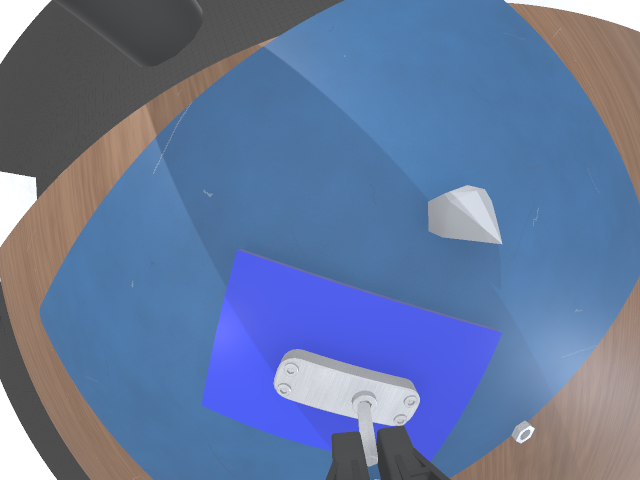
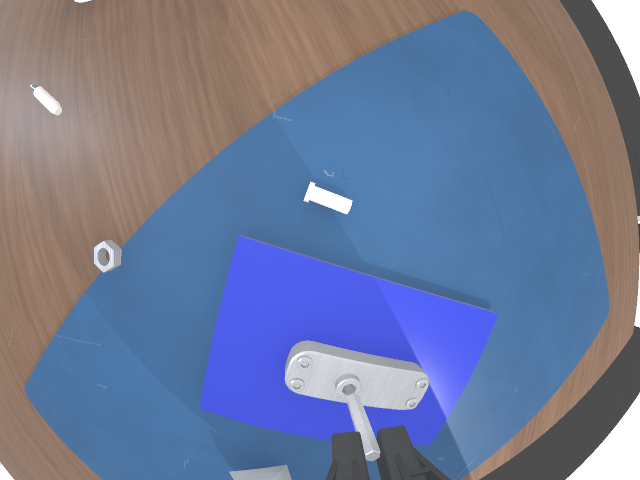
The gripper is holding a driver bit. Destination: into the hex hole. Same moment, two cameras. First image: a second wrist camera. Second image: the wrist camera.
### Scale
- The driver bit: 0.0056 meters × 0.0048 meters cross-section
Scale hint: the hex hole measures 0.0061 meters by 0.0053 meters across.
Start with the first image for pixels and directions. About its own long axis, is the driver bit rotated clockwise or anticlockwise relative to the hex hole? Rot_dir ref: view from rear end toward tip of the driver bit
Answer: anticlockwise
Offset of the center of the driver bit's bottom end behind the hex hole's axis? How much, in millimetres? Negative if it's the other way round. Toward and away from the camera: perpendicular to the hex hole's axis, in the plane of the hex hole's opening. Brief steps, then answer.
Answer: The first image: tip at [363, 406], hex hole at [364, 405]
The second image: tip at [352, 398], hex hole at [349, 389]
Let g be the gap along the axis, d the offset away from the first image's camera, and s the offset to the right in the first image
s ≈ -0.6 mm
In the first image it looks 0.1 mm out along the axis: 0.58 g + 0.81 d = 0.1
In the second image it looks 3.9 mm out along the axis: 0.6 g - 0.79 d - 0.1 s = 3.9
Solving: g = 3.4 mm, d = -2.3 mm
So: -2.3
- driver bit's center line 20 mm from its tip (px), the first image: [367, 438]
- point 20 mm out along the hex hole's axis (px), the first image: [368, 436]
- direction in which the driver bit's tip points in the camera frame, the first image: [0.09, -0.03, 1.00]
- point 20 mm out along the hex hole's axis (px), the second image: [359, 421]
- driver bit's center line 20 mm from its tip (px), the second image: [364, 432]
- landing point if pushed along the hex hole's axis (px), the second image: [351, 393]
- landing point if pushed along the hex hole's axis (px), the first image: [362, 401]
